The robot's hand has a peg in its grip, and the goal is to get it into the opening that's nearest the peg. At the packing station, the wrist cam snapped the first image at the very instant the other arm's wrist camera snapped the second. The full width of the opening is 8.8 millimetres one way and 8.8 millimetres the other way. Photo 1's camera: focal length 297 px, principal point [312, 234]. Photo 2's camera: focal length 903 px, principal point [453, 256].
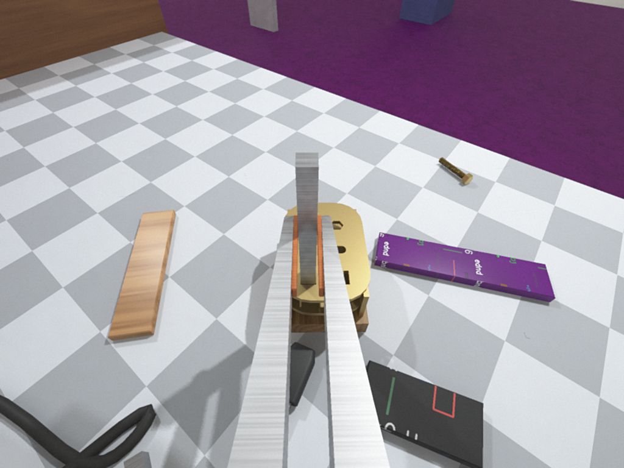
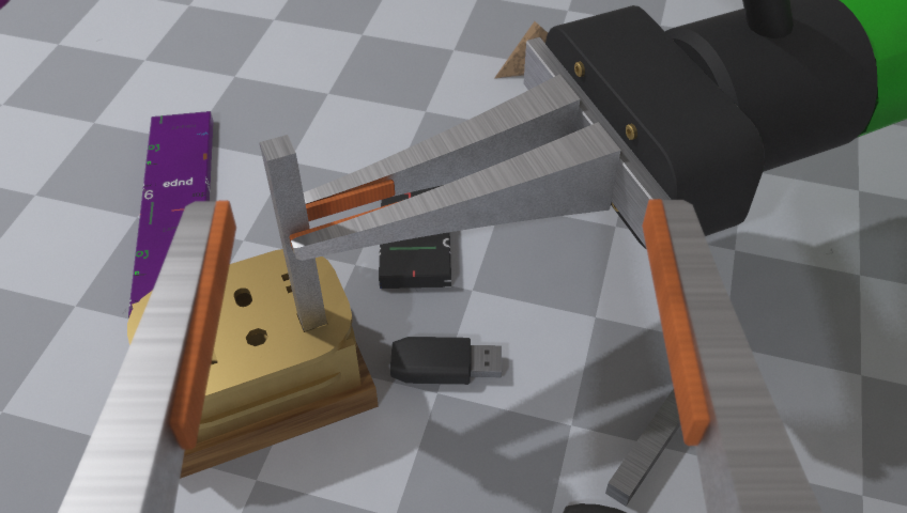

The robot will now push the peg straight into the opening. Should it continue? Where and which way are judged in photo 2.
Yes. It's lined up and straight, so guide it straight in.
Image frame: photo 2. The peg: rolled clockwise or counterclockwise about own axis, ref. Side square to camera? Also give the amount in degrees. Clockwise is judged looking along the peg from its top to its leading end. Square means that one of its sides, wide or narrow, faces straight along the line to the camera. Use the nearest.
Counterclockwise, 8 degrees
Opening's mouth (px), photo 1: [308, 277]
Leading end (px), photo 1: [308, 277]
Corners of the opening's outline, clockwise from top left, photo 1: [300, 271], [315, 271], [316, 284], [300, 284]
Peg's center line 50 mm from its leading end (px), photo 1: [307, 217]
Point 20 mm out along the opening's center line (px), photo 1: [308, 257]
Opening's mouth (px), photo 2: [312, 318]
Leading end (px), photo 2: [312, 318]
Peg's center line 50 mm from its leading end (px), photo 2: [292, 221]
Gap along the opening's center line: 0 mm
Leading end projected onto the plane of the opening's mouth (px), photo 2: [312, 319]
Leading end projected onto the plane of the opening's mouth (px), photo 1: [308, 277]
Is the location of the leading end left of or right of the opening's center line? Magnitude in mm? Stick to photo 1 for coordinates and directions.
0 mm
